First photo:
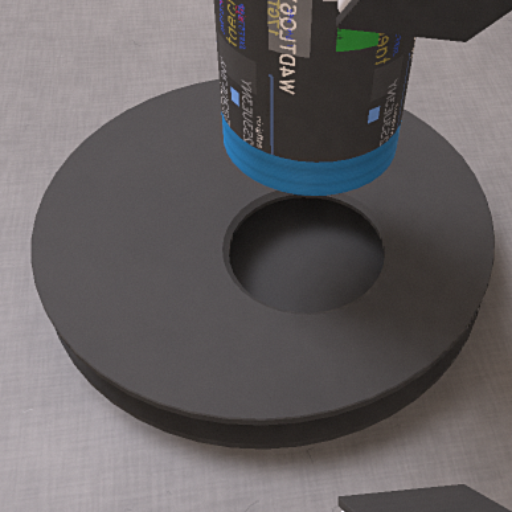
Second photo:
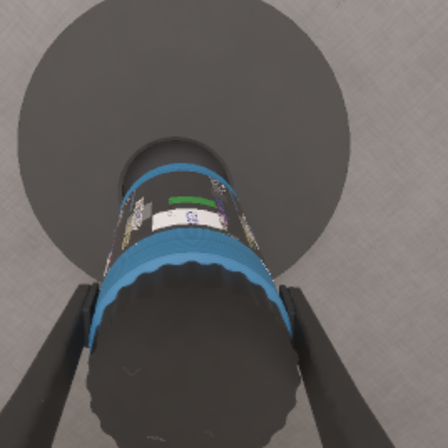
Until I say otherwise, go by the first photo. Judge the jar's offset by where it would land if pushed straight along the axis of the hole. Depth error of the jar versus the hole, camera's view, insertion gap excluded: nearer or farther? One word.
farther

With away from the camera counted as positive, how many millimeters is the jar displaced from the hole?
3.7 mm

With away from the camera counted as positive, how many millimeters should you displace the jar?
-3.7 mm

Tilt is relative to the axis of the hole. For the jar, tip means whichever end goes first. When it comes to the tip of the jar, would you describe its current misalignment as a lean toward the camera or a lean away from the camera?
Toward

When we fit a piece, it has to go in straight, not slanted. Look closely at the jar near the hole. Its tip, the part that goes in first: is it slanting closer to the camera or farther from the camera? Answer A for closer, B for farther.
A

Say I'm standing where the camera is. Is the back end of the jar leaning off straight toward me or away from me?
Away

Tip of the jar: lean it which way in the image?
Right

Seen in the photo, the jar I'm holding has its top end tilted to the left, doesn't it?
No
